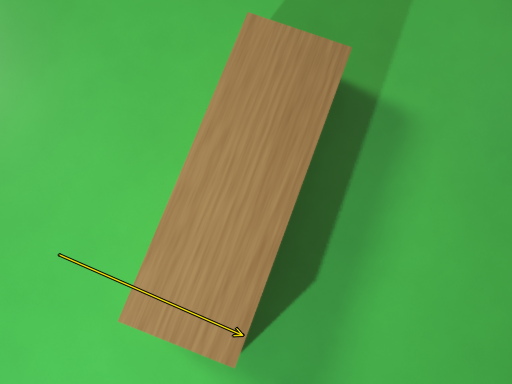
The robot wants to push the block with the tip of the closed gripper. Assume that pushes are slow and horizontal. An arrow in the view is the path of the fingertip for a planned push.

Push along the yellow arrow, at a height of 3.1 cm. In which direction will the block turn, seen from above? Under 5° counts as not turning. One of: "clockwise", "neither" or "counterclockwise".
counterclockwise
